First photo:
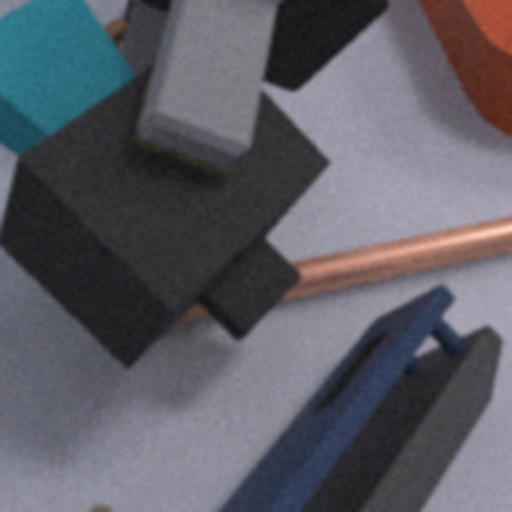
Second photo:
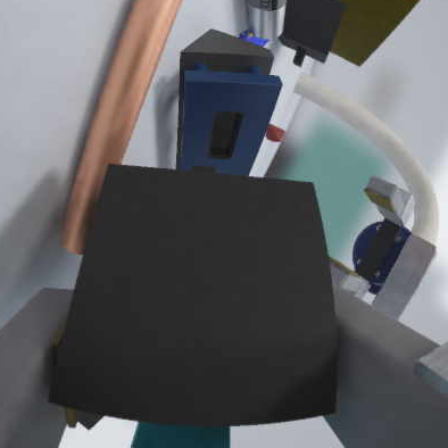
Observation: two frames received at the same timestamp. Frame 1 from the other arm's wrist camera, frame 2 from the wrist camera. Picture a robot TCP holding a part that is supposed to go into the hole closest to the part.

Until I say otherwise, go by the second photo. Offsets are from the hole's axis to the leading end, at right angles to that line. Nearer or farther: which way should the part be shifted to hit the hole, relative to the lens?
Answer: Farther
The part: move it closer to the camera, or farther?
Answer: Farther
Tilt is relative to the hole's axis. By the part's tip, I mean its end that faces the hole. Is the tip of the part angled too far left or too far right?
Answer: Too far right
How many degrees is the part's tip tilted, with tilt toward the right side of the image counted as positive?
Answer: 4°
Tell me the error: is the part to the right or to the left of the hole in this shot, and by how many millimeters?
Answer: To the left, 9.5 millimeters
